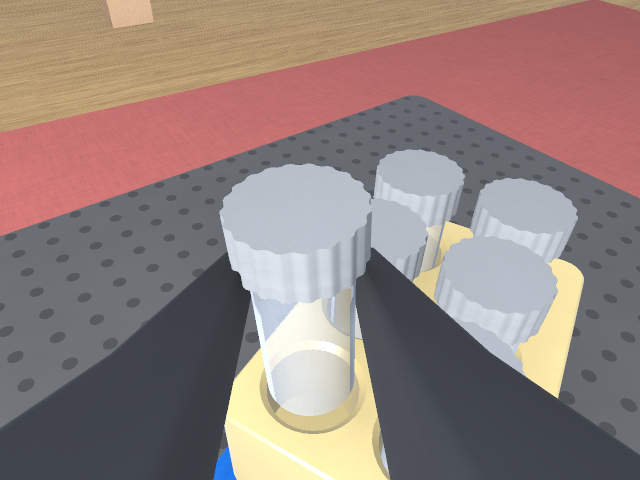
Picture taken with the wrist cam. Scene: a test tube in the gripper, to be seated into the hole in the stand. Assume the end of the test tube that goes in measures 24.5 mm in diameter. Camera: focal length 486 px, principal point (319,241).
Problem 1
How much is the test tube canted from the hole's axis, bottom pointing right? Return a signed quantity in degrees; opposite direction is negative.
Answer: 4
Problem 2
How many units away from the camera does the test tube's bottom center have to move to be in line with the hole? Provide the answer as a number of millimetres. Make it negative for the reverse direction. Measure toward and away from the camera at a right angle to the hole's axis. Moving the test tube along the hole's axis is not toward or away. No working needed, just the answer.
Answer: 2.4
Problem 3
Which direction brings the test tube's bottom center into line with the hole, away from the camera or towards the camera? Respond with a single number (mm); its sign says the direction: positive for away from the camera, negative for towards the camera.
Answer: 2.4
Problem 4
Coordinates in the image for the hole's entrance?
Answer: (313,383)
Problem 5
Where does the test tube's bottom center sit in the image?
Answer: (311,378)
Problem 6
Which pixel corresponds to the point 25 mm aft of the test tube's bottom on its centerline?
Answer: (306,320)
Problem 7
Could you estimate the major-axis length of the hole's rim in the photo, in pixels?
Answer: 93
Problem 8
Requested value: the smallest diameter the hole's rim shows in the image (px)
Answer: 81
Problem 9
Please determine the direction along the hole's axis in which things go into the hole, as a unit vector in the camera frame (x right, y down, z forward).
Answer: [-0.02, 0.76, 0.65]
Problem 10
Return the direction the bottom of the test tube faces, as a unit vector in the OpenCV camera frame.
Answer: [0.04, 0.76, 0.65]
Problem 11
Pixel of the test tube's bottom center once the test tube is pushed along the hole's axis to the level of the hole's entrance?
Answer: (310,390)
